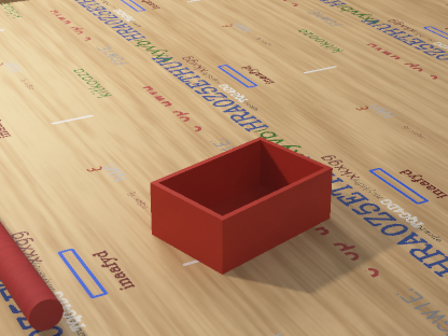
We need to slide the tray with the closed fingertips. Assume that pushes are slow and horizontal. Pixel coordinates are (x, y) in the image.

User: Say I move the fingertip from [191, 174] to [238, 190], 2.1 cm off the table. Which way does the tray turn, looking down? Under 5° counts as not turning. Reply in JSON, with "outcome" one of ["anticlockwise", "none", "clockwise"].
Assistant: {"outcome": "clockwise"}
